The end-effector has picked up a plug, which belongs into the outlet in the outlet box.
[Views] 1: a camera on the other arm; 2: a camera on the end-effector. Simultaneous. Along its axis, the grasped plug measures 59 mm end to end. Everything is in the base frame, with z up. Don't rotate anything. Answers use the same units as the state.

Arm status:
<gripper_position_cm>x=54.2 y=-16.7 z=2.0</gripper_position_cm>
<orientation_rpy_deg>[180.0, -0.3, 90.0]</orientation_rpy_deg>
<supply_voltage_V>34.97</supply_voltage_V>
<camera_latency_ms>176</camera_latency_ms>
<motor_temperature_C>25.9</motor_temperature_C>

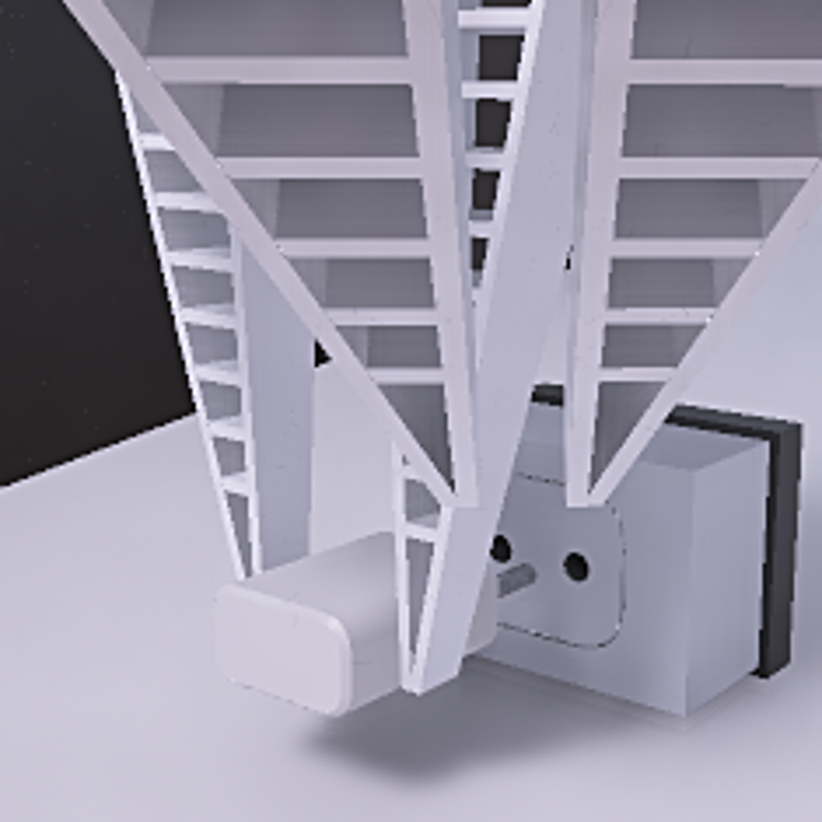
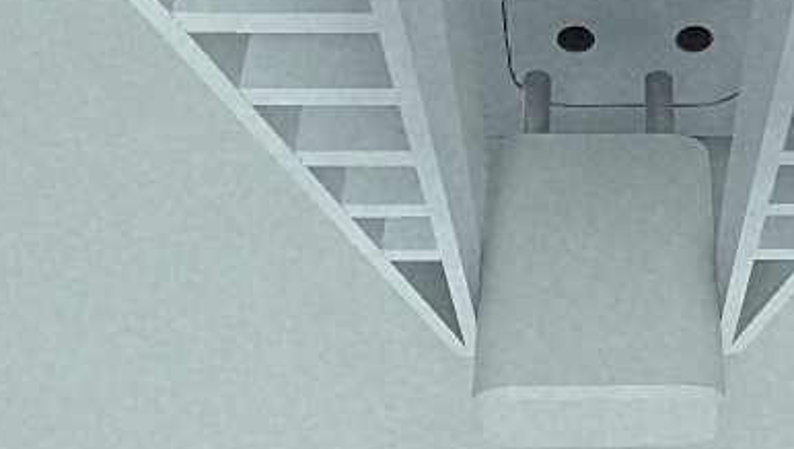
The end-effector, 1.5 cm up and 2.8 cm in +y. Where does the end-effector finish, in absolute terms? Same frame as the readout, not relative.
x=54.2 y=-13.9 z=3.5
